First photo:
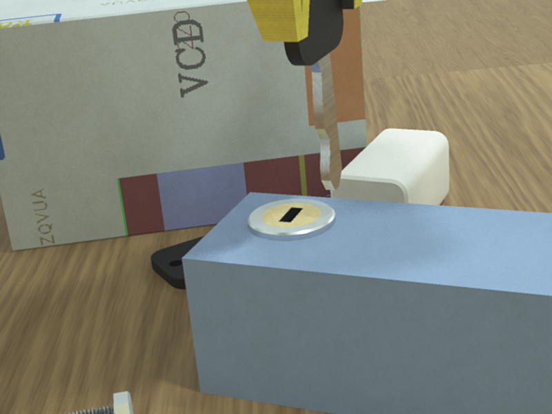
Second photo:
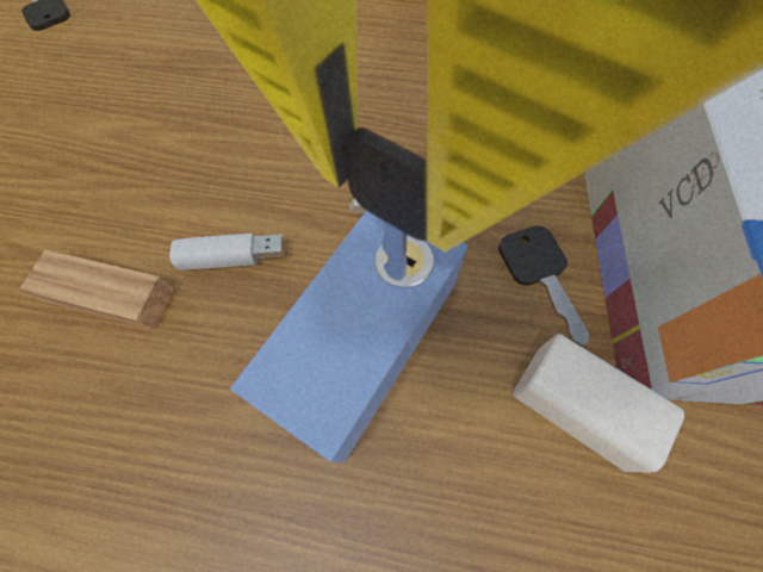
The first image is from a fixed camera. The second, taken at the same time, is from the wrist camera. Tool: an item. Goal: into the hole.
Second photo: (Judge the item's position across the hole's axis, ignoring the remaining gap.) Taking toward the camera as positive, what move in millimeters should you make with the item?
-9.2 mm
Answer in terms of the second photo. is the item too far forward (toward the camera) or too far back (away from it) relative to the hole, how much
too far forward, 9.2 mm
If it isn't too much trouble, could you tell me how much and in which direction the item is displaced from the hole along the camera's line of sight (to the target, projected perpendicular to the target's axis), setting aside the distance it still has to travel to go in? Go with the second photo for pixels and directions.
9.2 mm toward the camera
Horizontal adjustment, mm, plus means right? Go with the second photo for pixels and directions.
3.2 mm
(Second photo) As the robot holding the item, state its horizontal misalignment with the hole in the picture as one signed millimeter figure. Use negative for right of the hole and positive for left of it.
+3.2 mm
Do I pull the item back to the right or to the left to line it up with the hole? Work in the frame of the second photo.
right
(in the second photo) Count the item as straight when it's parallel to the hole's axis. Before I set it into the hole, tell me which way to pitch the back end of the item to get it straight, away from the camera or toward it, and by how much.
Toward the camera by 2°
